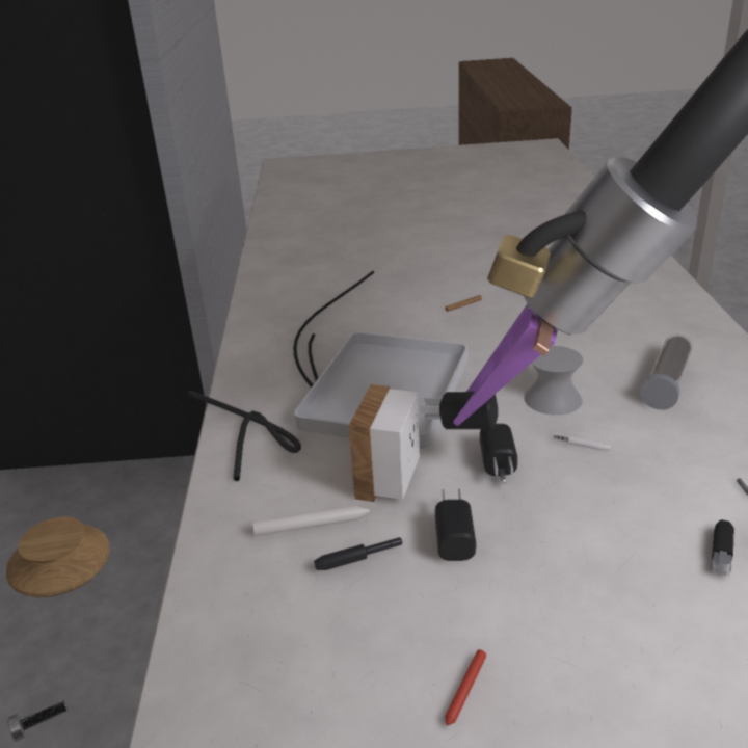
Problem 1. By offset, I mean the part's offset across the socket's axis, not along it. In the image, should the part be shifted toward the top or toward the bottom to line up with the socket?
Toward the bottom

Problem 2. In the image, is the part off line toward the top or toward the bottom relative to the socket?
Toward the top

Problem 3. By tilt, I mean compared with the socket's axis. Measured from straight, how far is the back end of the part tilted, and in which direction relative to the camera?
7°, toward the camera

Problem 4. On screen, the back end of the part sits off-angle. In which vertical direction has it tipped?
Up
